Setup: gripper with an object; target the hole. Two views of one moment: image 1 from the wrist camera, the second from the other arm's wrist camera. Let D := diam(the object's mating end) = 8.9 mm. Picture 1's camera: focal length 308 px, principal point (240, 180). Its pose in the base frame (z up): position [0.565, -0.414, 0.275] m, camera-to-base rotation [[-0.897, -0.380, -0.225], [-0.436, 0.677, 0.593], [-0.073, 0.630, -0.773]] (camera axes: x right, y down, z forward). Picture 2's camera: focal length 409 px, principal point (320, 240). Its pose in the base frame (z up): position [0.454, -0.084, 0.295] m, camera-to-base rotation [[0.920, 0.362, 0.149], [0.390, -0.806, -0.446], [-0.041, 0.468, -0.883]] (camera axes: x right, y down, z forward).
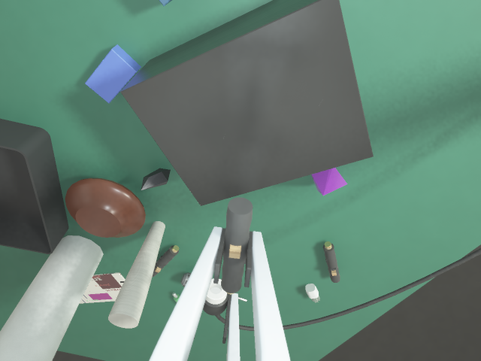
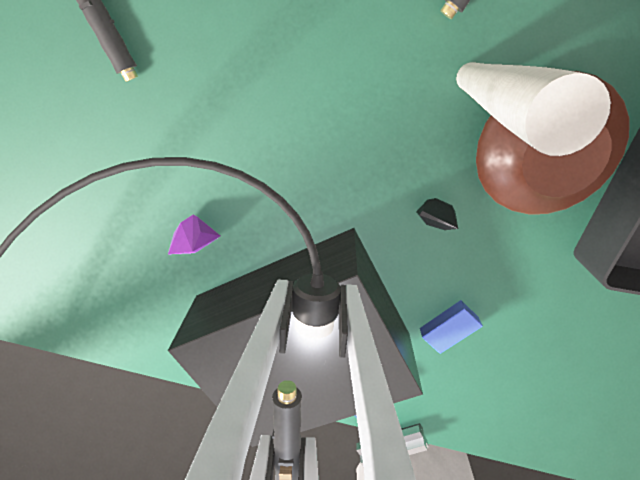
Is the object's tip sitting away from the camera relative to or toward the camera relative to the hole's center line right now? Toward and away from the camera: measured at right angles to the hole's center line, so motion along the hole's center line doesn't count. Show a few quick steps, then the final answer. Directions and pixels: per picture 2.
Picture 2: leading end at (287, 387), hole at (314, 326)
Picture 1: leading end at (230, 288), hole at (215, 288)
Let g be the gap along the axis, d the offset away from picture 2's camera, and s the offset to the right in picture 2
s ≈ -11.4 mm
In picture 2 it looks 29.1 mm out along the axis: 0.77 g - 0.64 d - 0.02 s = 29.1
In picture 1 it looks 0.8 mm out along the axis: 0.51 g + 0.86 d + 0.07 s = 0.8
Solving: g = 26.2 mm, d = -13.6 mm
Answer: toward
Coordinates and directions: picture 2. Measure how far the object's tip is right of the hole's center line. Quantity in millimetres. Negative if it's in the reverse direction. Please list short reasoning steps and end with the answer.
Leading end at (287, 387), hole at (314, 326)
Gap along the axis ≈ 26.1 mm
Pushed straight in, it lands at (288, 345)
Its miss has a component of 24.7 px left
Scale that way ≈ 2.18 px/mm
Offset = 24.7 / 2.18 = 11.3 mm
Answer: -11.3
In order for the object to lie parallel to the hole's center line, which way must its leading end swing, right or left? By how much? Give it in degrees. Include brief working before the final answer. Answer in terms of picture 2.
Leading end at (287, 387)
50 mm back along its center line: (287, 454)
If it were straight, that would be at (284, 454)
The difference has a component of 2.7 px right
At about 1.88 px/mm, that's 2.7 / 1.88 = 1.4 mm
Its back end leans asin(1.4 / 50) = 2° that way, so its leading end points left
Answer: right, 2 deg
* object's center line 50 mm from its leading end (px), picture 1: (236, 242)
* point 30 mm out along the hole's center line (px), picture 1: (218, 266)
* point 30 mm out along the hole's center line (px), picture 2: (311, 372)
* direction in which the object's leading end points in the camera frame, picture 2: [0.03, -0.88, -0.47]
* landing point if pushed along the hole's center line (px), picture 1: (227, 307)
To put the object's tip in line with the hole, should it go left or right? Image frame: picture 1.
left
